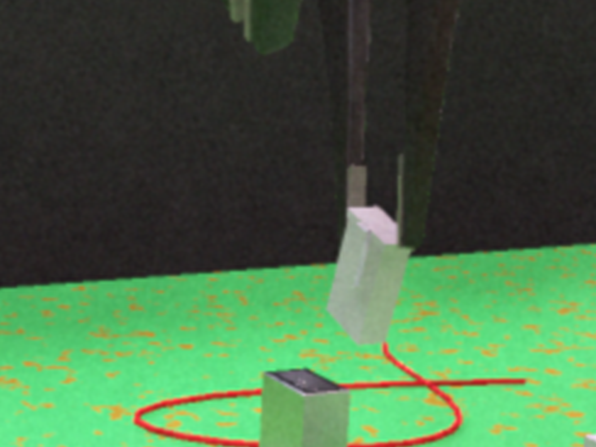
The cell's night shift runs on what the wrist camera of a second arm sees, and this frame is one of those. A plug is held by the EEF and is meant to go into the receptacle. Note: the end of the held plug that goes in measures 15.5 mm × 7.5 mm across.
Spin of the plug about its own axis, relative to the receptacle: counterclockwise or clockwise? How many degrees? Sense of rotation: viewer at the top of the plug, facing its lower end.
0 degrees

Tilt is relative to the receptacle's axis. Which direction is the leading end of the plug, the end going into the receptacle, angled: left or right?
left

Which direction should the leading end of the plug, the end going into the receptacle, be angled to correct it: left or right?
right

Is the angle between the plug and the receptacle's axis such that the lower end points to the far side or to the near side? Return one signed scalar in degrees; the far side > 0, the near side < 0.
18

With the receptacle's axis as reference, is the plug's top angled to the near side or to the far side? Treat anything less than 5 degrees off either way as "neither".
near side

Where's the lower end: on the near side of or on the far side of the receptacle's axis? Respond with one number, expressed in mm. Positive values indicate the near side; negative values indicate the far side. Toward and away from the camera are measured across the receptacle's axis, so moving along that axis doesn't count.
-2

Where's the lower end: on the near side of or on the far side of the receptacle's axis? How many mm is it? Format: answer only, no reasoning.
far side, 2 mm

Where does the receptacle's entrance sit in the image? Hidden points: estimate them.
(305, 380)

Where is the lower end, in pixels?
(355, 326)

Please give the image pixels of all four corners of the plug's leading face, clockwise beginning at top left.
(326, 310), (352, 308), (385, 343), (357, 346)

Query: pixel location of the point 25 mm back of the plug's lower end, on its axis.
(379, 233)

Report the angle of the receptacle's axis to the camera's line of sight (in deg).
74 degrees

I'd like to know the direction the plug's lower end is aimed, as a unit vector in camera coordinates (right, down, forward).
[-0.18, 0.87, 0.45]

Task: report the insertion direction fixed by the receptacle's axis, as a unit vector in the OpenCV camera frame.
[-0.05, 0.99, 0.15]

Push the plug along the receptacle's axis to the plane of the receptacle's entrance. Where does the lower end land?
(351, 380)
